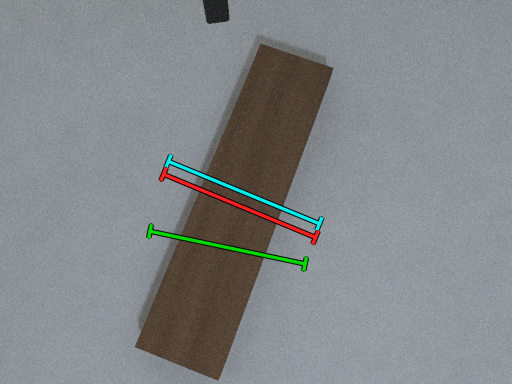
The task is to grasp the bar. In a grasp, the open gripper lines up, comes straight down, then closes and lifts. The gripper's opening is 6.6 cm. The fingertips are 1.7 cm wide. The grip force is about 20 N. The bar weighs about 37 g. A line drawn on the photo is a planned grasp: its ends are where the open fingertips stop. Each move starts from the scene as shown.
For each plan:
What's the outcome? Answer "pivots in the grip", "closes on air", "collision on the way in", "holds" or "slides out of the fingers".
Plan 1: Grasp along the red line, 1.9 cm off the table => closes on air
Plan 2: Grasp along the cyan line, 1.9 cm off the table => closes on air
